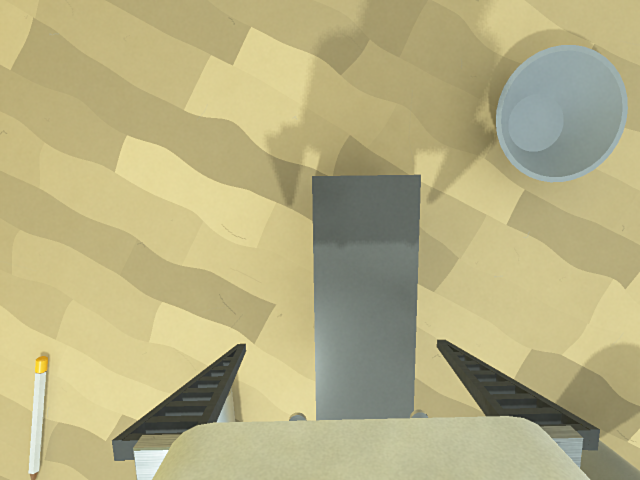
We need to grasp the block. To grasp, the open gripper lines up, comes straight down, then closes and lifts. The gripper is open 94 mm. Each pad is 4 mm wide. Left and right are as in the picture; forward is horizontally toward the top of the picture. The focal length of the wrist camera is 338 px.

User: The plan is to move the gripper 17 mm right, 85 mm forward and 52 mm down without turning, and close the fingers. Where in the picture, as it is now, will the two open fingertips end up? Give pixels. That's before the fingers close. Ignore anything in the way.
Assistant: [286, 175] and [441, 172]

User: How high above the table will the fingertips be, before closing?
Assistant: 55 mm

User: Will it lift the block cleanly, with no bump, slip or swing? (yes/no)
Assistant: no
